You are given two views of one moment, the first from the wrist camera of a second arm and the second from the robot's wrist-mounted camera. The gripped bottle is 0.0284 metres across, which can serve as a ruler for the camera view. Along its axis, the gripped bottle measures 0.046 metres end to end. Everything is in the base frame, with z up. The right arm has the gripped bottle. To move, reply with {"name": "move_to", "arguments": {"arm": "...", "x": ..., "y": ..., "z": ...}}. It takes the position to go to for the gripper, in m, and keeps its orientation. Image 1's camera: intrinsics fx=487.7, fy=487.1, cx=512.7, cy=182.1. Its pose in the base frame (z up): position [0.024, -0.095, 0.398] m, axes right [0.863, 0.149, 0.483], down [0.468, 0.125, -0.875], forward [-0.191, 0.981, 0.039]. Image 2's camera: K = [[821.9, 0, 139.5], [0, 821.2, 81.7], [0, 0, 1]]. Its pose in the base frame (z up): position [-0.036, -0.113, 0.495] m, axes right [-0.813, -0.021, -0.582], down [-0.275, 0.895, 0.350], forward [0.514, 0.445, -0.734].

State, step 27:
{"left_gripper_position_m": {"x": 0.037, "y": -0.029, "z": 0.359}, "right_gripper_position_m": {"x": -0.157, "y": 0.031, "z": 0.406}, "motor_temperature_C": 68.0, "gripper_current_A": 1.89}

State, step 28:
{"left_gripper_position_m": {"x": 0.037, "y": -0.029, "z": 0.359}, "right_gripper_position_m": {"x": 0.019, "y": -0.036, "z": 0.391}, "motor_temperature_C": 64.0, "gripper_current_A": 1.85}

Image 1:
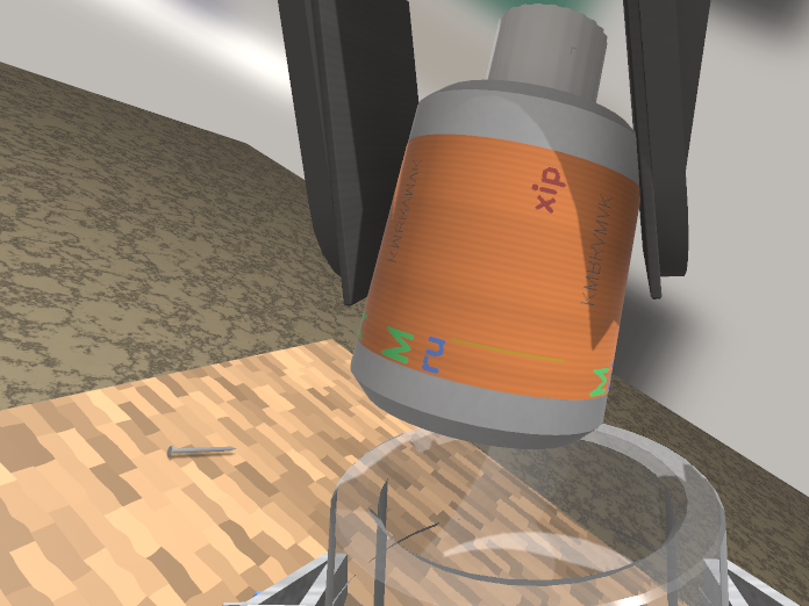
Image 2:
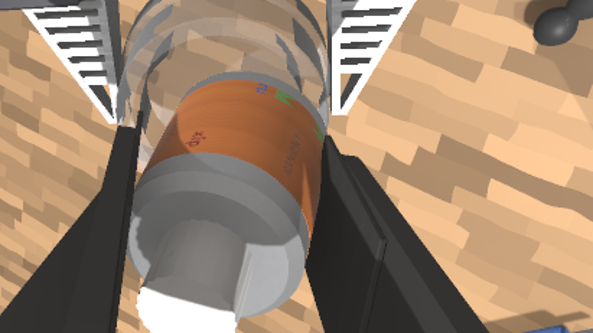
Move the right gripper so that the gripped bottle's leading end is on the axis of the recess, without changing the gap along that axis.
{"name": "move_to", "arguments": {"arm": "right", "x": 0.024, "y": -0.035, "z": 0.394}}
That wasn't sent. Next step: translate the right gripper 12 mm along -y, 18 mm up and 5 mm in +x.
{"name": "move_to", "arguments": {"arm": "right", "x": 0.024, "y": -0.048, "z": 0.409}}
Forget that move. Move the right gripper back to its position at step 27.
{"name": "move_to", "arguments": {"arm": "right", "x": -0.157, "y": 0.031, "z": 0.406}}
